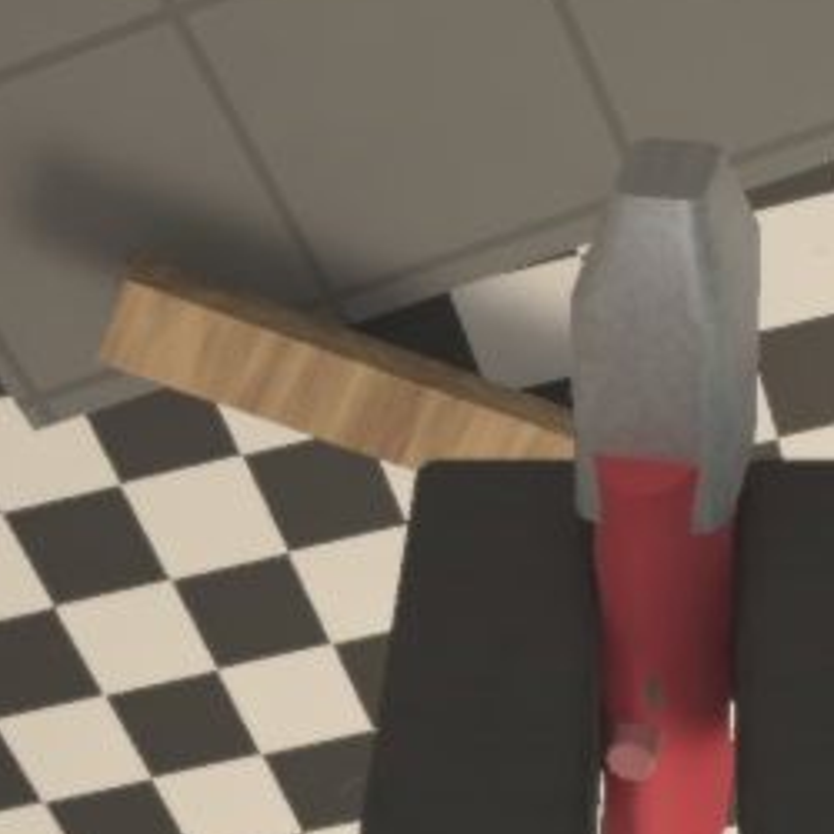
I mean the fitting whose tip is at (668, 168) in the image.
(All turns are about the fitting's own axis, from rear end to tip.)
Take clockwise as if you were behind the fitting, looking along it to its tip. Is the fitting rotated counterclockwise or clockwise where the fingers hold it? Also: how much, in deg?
counterclockwise, 11°
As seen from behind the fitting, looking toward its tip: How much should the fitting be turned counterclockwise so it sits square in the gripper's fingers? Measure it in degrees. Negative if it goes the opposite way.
-11
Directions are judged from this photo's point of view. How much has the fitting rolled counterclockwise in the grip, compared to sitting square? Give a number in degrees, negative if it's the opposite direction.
-11
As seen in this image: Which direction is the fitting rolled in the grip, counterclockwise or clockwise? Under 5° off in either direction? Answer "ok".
clockwise
